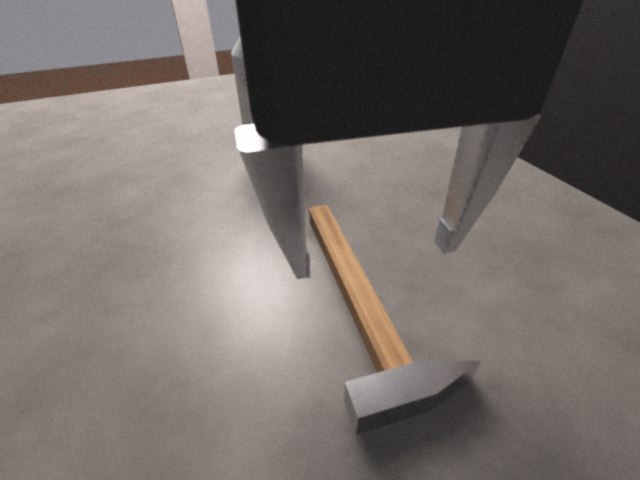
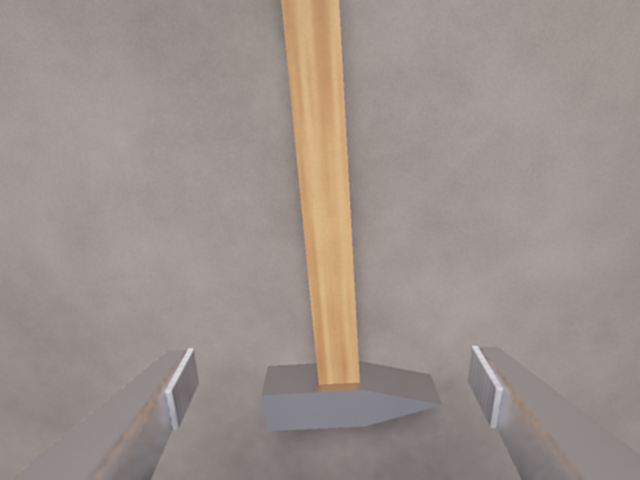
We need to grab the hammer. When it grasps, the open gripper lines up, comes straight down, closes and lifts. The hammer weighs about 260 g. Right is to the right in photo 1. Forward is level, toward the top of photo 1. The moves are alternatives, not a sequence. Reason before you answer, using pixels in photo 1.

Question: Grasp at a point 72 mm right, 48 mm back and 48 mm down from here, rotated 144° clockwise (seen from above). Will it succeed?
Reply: Open fingertips: (470, 428) and (522, 327)
Their height above the table: 17 mm
Way in: clear.
Between the pads: nothing. They close 5 mm to the side of it.
Answer: No.

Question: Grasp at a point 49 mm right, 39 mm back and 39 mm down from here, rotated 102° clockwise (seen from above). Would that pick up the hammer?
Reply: Open fingertips: (439, 297) and (485, 423)
Their height above the table: 25 mm
Way in: clear.
Between the pads: nothing. They close 4 mm short of it.
Answer: No

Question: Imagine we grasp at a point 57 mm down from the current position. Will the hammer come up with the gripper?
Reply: Open fingertips: (311, 329) and (423, 306)
Their height above the table: 7 mm
Way in: clear.
The fingers overlap it by 8 mm from their tips.
Width at the pads: 19 mm
Once gripped, the pads press on it head-on.
Weight: about 260 g
Center of mass: (394, 373), 46 mm horizontally from the middle of where it's gripped
The pads can hold that.
Answer: Yes
